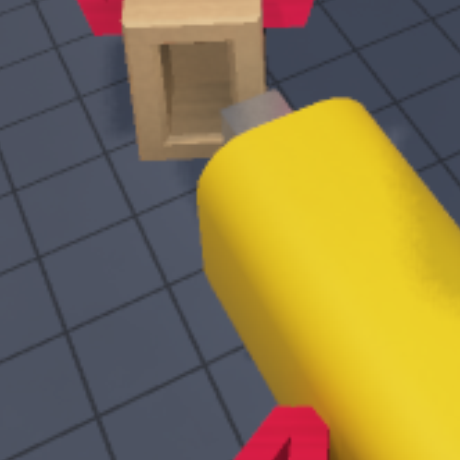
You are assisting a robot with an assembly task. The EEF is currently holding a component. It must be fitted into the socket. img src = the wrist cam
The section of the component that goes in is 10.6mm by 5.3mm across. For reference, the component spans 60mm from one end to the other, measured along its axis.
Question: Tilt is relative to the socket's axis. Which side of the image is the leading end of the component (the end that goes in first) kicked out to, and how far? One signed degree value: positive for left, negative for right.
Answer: 26°
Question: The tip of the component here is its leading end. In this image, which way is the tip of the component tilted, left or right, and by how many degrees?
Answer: Left, 26 degrees
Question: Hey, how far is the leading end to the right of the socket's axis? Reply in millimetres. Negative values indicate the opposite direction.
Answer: 5
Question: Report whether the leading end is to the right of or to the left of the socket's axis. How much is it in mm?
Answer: 5 mm right
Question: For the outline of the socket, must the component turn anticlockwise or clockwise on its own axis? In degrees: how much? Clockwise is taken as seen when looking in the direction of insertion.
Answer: 0°
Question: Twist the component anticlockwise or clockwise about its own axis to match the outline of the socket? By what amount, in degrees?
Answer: 0°
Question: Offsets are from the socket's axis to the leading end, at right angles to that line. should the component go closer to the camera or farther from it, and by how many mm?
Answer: closer to the camera, 3 mm
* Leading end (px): [249, 140]
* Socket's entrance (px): [197, 94]
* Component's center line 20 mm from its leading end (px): [361, 305]
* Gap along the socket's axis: 3 mm
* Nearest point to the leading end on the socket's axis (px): [196, 116]
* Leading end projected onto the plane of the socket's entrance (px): [249, 117]
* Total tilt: 26°
